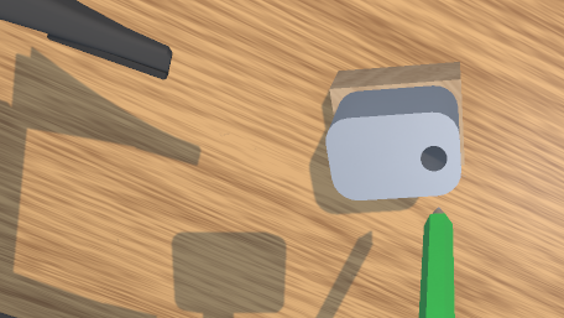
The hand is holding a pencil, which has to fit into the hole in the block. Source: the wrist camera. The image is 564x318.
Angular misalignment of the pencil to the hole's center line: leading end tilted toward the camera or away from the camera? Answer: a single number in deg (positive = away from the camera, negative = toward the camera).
0
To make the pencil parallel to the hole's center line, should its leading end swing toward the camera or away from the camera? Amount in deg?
0°
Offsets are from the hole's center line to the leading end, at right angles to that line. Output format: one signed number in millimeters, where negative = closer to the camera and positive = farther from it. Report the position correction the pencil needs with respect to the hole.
3.0
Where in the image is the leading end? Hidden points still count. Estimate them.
(438, 208)
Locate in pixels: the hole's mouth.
(433, 158)
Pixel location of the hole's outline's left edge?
(420, 158)
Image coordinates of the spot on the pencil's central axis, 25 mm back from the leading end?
(437, 245)
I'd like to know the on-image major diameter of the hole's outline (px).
27
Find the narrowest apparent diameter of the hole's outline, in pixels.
25
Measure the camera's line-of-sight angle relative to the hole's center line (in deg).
22
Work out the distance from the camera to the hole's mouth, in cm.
26.7 cm
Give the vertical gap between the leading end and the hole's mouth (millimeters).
49.7
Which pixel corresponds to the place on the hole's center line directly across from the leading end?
(431, 216)
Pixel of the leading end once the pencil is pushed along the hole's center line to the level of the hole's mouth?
(439, 151)
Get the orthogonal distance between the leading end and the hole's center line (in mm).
3.7
